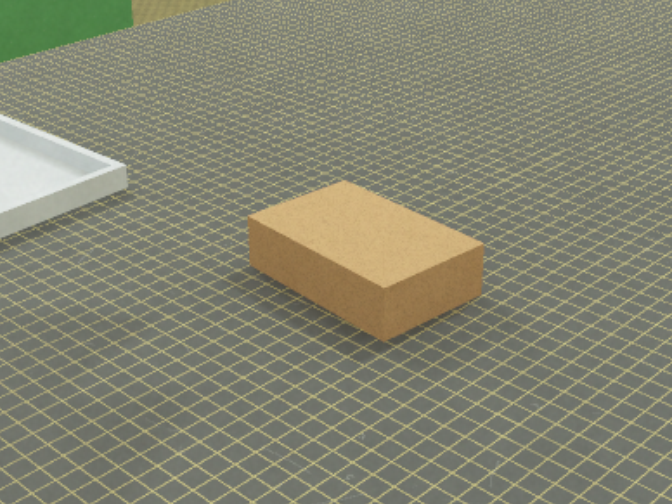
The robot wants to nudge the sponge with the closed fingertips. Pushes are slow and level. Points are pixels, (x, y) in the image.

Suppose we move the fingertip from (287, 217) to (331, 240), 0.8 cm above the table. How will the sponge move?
It slides along with almost no turn.
